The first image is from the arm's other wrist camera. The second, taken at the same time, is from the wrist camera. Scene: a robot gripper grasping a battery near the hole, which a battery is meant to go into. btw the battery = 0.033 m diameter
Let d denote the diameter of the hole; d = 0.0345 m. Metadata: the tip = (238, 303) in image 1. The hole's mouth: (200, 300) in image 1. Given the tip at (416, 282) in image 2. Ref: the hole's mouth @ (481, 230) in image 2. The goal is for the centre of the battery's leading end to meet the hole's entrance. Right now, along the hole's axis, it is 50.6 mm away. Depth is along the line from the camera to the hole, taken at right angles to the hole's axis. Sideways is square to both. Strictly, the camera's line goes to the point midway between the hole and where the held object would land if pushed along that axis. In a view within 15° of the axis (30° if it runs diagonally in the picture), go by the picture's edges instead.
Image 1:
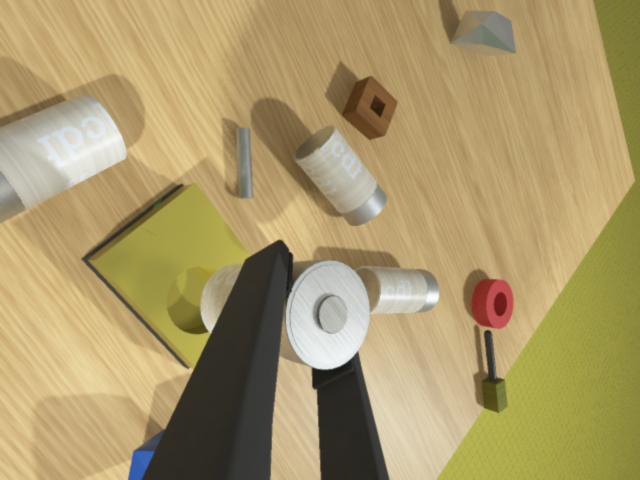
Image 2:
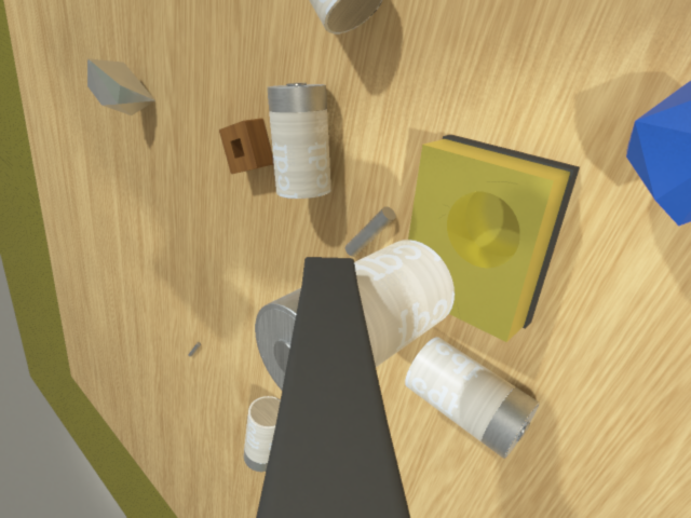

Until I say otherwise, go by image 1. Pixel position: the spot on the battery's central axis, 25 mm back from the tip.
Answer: (269, 306)
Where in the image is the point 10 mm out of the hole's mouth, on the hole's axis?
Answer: (208, 302)
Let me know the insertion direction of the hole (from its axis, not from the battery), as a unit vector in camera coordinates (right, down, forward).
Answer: [-0.61, 0.01, 0.79]
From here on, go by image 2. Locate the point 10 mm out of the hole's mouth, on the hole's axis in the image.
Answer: (470, 236)
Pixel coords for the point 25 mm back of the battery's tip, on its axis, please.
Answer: (371, 308)
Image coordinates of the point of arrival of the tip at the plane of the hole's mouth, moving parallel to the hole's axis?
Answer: (480, 243)
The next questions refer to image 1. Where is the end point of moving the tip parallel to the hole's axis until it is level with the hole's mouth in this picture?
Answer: (191, 292)
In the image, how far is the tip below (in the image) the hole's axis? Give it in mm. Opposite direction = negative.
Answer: -2.5
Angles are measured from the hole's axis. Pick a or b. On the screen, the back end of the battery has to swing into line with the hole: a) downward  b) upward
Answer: a
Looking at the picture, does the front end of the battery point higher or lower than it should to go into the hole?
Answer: lower
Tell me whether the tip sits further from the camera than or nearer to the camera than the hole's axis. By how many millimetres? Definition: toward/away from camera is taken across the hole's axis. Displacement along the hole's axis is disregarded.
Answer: 5.5 mm nearer
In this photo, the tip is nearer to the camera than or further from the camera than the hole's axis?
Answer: Nearer
